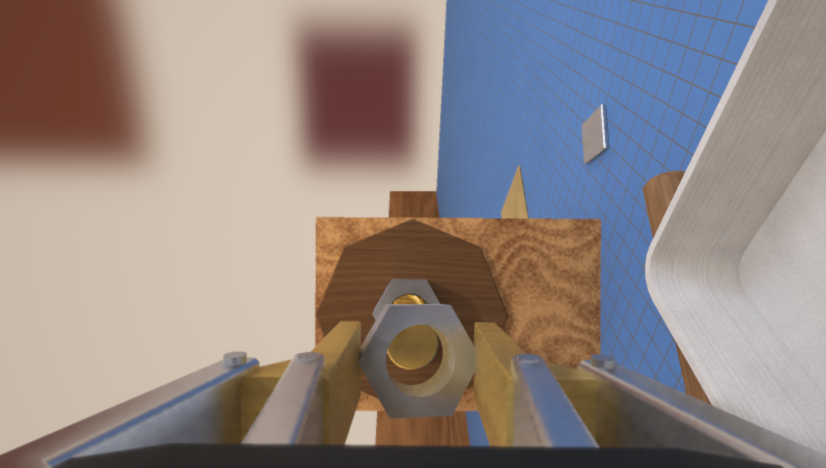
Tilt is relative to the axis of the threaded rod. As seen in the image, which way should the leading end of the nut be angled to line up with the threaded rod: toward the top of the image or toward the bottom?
top

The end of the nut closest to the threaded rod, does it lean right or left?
It leans left.
